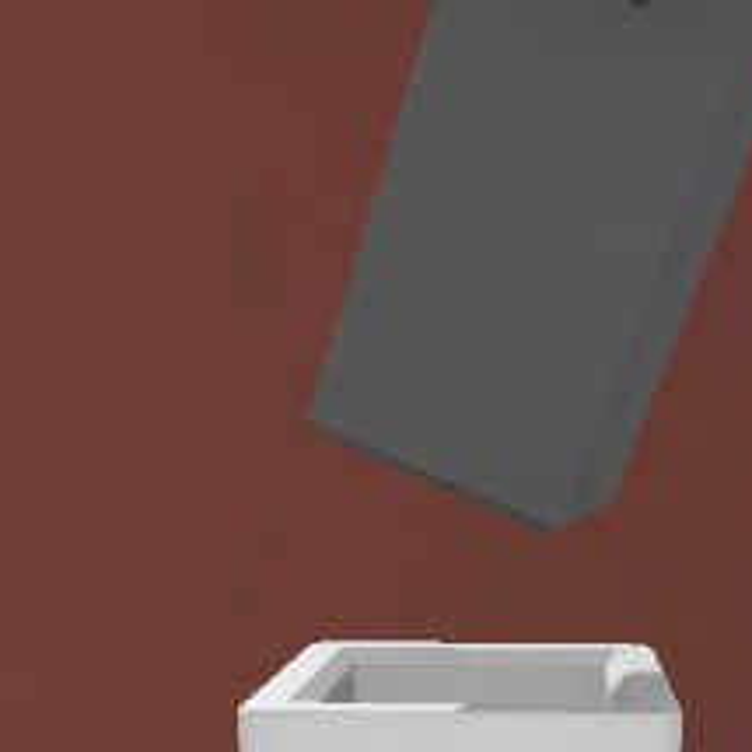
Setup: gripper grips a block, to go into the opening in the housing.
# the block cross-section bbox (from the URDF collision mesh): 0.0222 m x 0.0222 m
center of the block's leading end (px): (468, 473)
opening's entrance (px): (471, 672)
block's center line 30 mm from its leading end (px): (595, 113)
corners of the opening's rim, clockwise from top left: (353, 649), (605, 651), (616, 701), (308, 698)
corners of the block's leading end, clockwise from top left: (318, 432), (403, 422), (597, 507), (546, 533)
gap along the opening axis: 1.57 cm
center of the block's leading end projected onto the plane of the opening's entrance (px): (470, 651)
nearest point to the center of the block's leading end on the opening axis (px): (469, 477)
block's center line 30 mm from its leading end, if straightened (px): (465, 93)
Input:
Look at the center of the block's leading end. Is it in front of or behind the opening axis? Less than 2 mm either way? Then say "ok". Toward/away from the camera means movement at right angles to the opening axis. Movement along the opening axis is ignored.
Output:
behind
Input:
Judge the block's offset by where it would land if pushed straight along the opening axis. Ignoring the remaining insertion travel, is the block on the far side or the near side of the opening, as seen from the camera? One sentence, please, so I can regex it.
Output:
It is on the far side.
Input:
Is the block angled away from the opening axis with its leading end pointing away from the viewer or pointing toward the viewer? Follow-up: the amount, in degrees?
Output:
away, 9 degrees
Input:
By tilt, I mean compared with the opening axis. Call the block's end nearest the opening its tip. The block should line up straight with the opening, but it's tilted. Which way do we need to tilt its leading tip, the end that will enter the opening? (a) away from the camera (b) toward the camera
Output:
b
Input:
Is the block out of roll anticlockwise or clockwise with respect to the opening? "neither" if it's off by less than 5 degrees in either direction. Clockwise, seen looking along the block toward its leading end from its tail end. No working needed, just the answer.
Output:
clockwise
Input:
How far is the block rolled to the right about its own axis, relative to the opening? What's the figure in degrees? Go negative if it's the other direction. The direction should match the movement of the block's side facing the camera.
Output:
-13
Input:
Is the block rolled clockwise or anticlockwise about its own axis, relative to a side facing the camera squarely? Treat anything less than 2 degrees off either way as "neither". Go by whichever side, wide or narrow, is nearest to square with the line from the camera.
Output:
clockwise
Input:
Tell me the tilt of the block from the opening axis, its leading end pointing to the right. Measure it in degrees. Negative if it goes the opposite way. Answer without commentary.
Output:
-20
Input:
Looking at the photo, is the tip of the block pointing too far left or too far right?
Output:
It's pointing too far left.
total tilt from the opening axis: 22 degrees
